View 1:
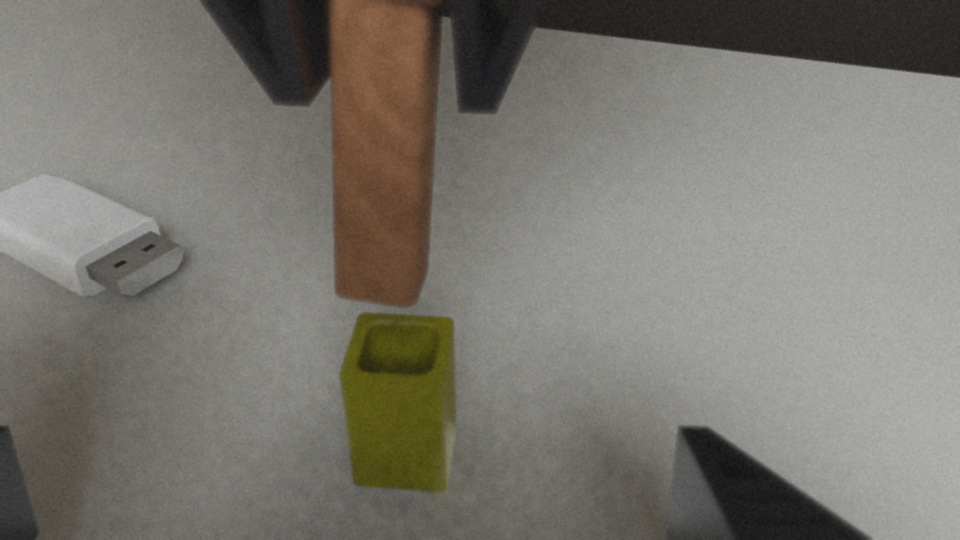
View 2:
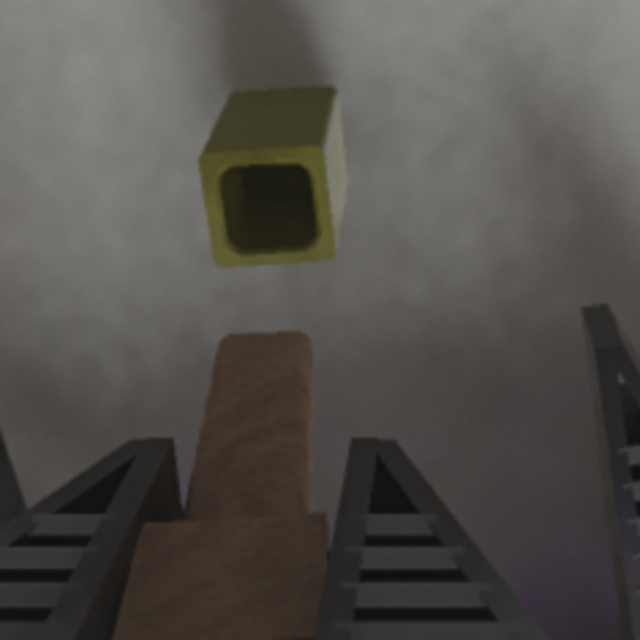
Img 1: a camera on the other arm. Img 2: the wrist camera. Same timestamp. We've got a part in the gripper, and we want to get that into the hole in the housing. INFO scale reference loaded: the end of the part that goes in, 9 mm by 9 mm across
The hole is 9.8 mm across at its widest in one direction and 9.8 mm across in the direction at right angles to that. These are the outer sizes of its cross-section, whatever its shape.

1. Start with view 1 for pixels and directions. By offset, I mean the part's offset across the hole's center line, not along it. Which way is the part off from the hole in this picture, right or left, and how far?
Left, 1.3 mm
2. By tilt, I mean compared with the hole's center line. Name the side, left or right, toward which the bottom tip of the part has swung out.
left
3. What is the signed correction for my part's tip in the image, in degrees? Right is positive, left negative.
4.8°
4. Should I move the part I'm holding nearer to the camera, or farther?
I should move it farther.
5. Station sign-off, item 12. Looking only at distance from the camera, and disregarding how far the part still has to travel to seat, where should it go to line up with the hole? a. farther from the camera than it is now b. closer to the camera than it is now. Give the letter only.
a
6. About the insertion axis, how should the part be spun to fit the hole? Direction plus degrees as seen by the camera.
CCW 3.4°
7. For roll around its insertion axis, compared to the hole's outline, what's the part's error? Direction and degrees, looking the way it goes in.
Clockwise 3.4°
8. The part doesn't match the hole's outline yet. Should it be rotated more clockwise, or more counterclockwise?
It should be rotated more counterclockwise.
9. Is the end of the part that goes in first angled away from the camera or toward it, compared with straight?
toward
